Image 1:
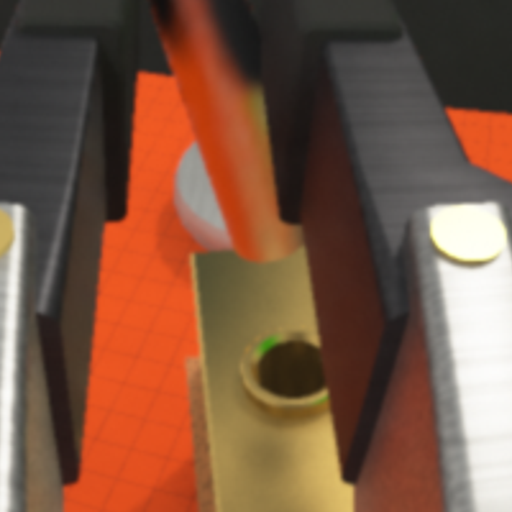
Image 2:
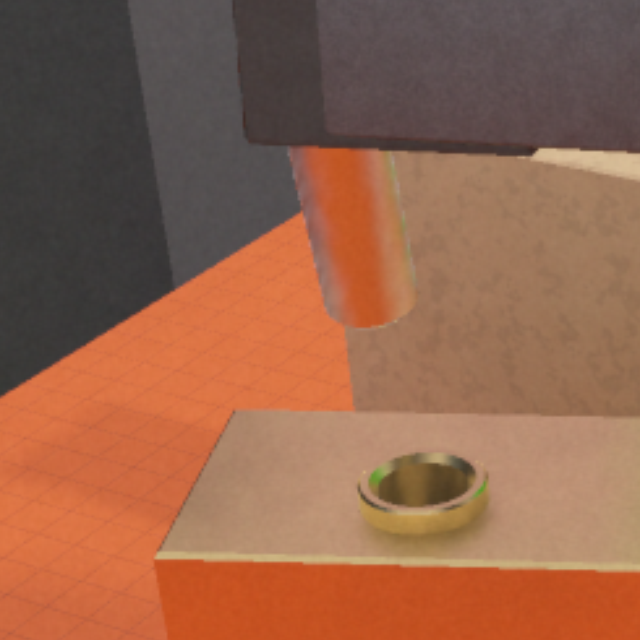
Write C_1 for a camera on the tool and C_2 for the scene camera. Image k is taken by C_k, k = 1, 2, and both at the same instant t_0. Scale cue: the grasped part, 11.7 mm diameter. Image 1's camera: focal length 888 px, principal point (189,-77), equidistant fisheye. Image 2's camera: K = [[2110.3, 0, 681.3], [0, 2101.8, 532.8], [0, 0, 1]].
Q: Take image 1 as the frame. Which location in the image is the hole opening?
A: (294,364)
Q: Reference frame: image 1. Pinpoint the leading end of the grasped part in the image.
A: (273,239)
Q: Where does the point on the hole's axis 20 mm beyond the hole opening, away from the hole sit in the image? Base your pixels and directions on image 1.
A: (295,282)
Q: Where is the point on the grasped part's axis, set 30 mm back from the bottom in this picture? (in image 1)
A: (221,71)
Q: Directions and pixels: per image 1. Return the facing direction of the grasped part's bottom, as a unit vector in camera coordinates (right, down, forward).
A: [0.27, 0.89, 0.37]
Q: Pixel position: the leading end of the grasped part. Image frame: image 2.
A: (373,307)
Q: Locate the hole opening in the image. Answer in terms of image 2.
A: (422,479)
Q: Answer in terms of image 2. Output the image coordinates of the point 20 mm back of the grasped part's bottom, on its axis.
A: (344,171)
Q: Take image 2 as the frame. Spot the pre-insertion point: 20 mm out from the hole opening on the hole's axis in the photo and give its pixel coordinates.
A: (408,343)
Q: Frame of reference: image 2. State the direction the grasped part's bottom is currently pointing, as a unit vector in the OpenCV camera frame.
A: [0.07, 0.73, 0.68]
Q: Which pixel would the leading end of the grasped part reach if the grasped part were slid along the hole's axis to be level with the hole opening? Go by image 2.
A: (393,489)
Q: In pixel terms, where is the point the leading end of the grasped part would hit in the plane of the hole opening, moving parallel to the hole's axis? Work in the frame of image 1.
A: (274,350)
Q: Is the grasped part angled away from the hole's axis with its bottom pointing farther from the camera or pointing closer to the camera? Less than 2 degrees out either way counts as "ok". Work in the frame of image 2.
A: farther
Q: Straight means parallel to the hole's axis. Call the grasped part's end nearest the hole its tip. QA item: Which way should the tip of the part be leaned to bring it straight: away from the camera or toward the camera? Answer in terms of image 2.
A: The tip should be leaned 11° toward the camera.
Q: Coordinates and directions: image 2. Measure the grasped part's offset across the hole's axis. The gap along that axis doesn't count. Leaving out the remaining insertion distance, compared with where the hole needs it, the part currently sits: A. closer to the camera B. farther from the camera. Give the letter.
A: A
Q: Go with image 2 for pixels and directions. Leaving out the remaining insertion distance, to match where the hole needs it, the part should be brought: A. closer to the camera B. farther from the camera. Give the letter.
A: B
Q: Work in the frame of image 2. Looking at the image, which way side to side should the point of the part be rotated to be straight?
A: Left
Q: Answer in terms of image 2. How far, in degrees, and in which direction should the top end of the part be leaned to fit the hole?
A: 5° to the right
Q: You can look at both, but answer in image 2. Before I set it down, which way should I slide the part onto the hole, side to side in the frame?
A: Right
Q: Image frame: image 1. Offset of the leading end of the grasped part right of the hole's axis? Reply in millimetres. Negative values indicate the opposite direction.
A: -3.2
